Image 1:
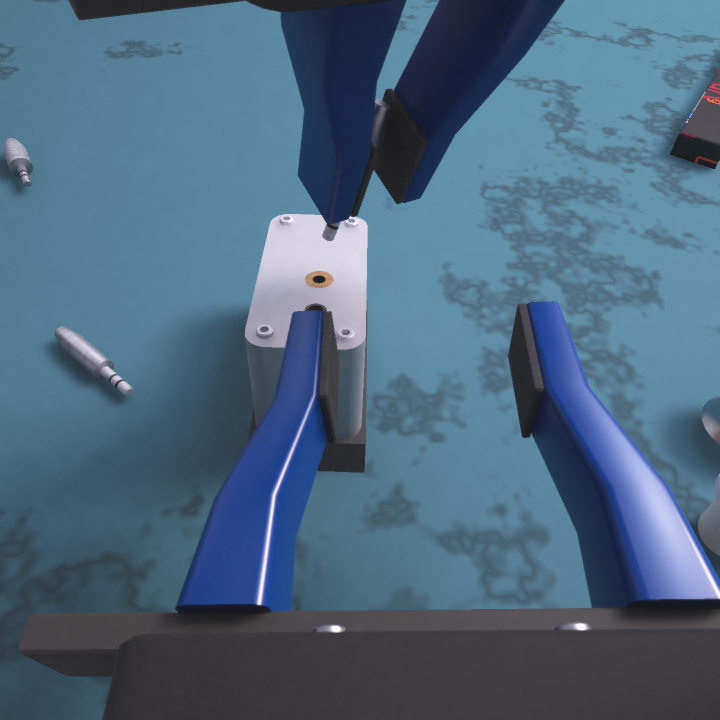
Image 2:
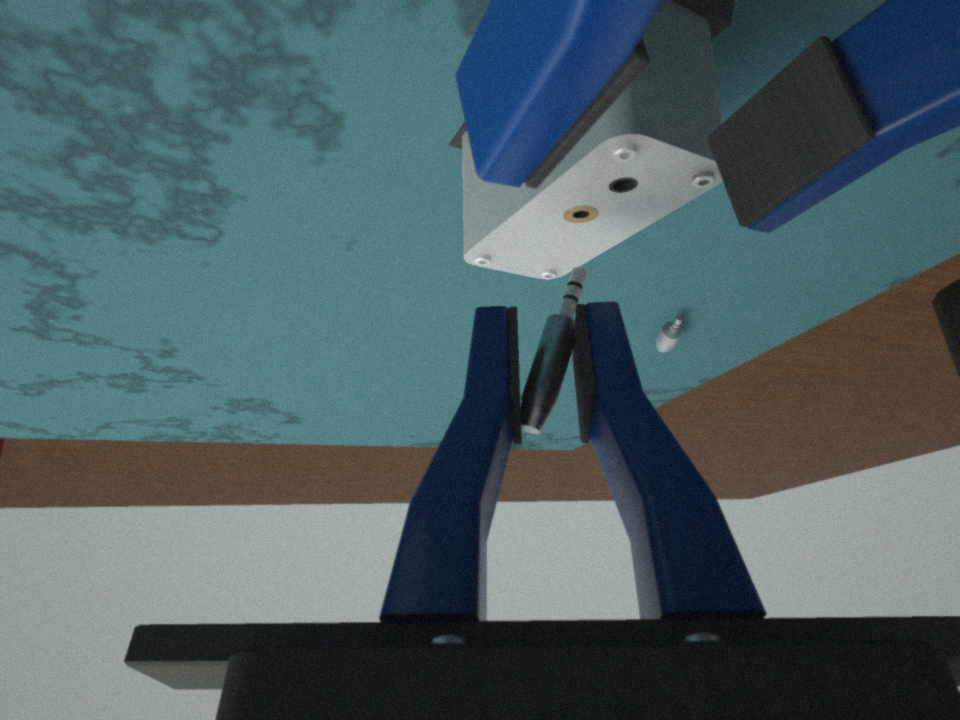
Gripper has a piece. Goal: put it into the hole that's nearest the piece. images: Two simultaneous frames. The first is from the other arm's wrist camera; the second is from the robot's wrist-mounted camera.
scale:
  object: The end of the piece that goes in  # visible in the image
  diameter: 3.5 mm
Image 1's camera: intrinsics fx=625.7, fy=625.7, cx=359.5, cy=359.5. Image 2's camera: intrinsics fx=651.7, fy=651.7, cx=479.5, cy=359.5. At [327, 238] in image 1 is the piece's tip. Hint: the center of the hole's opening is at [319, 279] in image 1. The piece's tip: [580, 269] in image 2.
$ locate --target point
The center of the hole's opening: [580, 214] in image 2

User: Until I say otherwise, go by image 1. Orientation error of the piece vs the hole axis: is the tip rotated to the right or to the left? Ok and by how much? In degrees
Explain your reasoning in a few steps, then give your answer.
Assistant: Tip at [327, 238]
30 mm back along its center line: [367, 140]
If it were straight, that would be at [326, 134]
The difference has a component of 41.0 px to the right
At about 3.97 px/mm, that's 41.0 / 3.97 = 10.3 mm
Its tail end leans asin(10.3 / 30) = 20° that way, so its tip points to the left
=> left, 20°
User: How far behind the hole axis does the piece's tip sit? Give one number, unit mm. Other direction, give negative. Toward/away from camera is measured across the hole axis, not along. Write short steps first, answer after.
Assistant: Image 1: tip at [327, 238], hole at [319, 279]
Image 2: tip at [580, 269], hole at [580, 214]
Let g be the gap along the axis, d the offset away from image 1's camera, and s the offset to the right in image 1
s ≈ 2.5 mm
In image 1 it looks 11.4 mm out along the axis: 0.81 g + 0.58 d = 11.4
In image 2 it looks -1.0 mm across the axis (right is positive): -0.58 d - 0.82 s = -1.0
Solving: g = 15.4 mm, d = -1.8 mm
=> -1.8
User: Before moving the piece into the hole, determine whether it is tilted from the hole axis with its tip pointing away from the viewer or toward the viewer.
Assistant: toward
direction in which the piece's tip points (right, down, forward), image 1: [-0.37, 0.72, 0.58]
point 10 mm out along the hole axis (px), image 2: [583, 253]
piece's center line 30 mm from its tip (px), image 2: [542, 387]
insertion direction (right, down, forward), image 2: [-0.02, -0.96, 0.26]
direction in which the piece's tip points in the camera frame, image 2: [0.32, -0.88, 0.35]
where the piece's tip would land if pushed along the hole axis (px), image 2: [576, 209]
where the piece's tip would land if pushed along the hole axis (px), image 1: [327, 283]
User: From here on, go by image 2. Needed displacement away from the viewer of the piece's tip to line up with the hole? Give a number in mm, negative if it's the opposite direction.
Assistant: 3.0
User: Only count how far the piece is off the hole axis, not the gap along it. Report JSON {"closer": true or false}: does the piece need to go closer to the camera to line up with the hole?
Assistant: {"closer": false}
